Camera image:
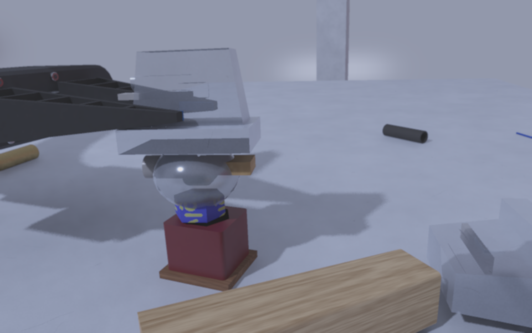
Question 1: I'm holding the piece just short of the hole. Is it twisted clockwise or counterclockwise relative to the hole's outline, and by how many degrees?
Counterclockwise, 15 degrees.
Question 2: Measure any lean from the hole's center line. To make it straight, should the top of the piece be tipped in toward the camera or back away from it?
It should be tipped 3 degrees in toward the camera.
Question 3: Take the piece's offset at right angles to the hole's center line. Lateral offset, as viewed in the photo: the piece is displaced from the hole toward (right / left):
Left
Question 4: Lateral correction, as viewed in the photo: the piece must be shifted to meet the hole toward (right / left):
Right
